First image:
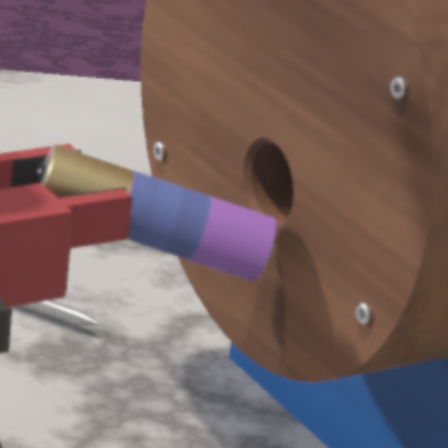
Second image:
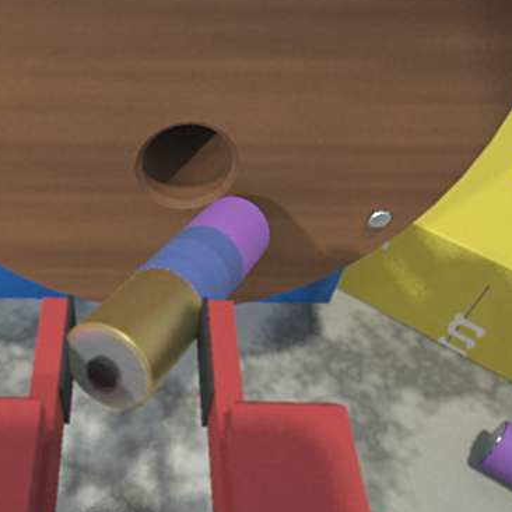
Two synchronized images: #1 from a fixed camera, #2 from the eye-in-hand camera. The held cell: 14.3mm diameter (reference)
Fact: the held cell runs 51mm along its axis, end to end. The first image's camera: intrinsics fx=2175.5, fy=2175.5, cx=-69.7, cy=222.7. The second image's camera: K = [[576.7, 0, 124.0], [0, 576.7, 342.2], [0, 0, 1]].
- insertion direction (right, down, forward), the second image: [0.03, -0.81, 0.59]
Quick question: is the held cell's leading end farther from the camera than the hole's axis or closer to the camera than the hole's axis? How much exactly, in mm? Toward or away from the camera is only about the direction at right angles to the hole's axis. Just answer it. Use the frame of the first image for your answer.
3.5 mm closer
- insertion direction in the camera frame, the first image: [0.91, -0.14, 0.39]
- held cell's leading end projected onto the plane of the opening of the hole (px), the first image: [287, 246]
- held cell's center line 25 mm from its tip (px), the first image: [154, 213]
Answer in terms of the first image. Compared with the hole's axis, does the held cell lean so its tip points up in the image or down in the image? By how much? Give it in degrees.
27.6 degrees down
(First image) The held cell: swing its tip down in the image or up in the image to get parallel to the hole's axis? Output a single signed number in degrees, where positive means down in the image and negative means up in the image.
-27.6
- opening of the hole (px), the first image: [268, 183]
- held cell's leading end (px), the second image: [234, 231]
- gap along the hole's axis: 5.7 mm
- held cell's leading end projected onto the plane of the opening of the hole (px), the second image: [232, 211]
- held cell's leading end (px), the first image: [264, 250]
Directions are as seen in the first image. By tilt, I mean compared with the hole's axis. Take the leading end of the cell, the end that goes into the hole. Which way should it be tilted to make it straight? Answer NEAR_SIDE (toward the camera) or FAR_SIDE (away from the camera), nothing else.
FAR_SIDE
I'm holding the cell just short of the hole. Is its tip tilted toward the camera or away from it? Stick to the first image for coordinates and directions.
Toward the camera.
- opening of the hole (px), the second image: [187, 168]
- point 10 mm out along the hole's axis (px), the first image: [228, 189]
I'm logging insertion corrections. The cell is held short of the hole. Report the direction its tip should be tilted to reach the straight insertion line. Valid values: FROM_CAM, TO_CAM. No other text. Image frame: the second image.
TO_CAM
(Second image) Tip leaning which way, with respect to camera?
Away from the camera.
